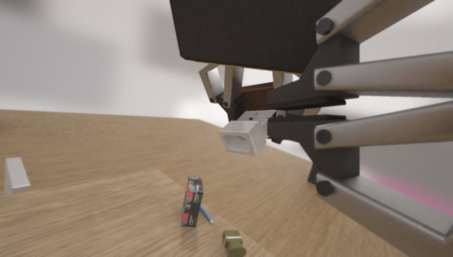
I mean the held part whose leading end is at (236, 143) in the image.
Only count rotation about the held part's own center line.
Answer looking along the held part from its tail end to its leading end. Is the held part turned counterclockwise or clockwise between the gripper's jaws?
Clockwise

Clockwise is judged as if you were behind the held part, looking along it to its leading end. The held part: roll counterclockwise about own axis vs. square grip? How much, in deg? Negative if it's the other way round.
-18
